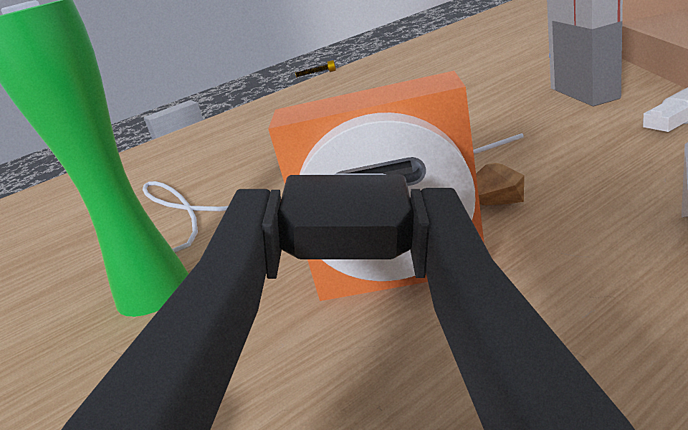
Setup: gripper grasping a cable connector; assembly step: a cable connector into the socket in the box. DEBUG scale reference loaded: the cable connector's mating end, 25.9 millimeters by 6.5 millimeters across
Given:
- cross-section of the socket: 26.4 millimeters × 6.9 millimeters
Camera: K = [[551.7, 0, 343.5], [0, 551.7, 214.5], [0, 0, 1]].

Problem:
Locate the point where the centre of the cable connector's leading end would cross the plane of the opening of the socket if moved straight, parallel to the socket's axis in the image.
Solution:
x=346, y=169
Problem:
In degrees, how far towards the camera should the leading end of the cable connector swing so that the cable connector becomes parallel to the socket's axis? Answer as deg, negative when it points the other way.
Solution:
2
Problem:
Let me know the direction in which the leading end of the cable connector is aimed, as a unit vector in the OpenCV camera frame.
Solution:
[0.01, -0.45, 0.89]
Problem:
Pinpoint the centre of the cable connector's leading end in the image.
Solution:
x=346, y=184
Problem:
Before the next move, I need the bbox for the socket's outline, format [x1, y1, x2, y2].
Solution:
[333, 160, 422, 194]
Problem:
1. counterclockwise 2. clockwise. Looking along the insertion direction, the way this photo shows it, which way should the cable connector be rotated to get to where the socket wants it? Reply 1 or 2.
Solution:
1
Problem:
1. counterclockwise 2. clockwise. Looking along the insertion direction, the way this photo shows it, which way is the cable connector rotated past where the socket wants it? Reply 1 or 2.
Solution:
2
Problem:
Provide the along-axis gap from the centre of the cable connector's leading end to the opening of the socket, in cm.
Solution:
1.01
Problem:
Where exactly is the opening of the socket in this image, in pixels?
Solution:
x=377, y=177
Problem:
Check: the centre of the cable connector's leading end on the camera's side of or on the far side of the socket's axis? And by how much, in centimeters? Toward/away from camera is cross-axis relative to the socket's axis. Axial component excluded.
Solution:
0.32 cm to the camera's side
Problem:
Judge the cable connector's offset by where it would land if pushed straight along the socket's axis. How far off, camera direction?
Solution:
3.2 mm too close to the camera.
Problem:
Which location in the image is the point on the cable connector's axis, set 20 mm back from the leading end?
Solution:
x=345, y=217
